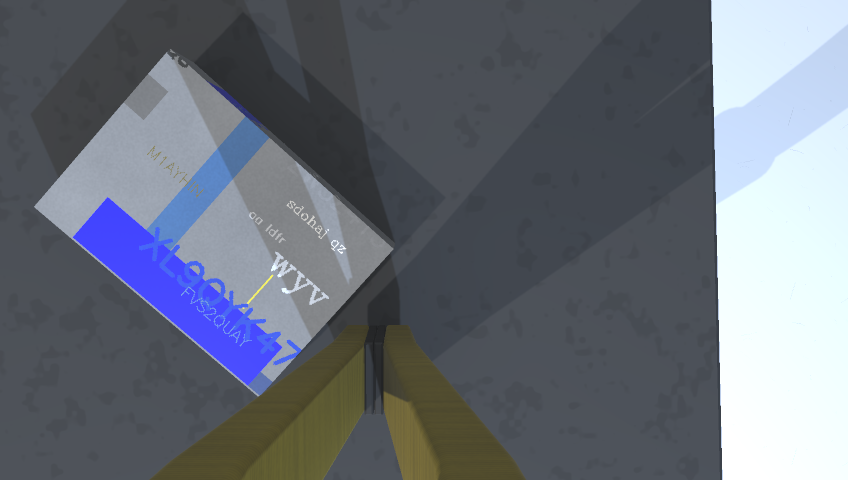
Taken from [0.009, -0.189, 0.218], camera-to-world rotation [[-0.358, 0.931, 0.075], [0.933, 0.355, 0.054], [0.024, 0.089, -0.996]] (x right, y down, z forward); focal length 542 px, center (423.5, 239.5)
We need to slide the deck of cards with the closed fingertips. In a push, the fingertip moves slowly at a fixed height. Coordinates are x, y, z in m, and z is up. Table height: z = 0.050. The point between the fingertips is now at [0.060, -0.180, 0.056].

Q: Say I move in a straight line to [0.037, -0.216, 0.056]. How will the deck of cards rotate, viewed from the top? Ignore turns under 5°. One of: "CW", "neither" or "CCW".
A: CCW
